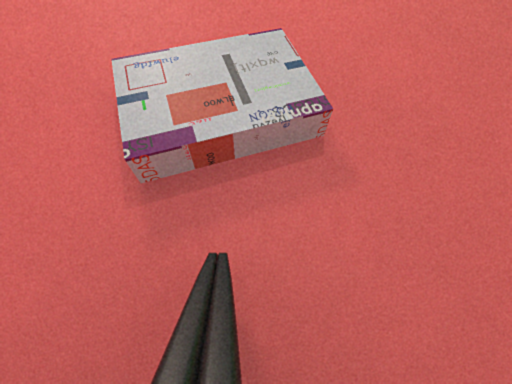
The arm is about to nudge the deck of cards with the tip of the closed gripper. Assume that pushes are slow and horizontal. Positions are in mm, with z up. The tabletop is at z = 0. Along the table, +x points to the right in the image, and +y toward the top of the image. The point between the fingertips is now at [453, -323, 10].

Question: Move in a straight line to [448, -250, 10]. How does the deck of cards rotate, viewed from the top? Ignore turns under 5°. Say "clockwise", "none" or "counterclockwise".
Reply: none

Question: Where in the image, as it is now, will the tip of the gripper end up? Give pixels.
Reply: [217, 102]

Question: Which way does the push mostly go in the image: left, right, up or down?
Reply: up
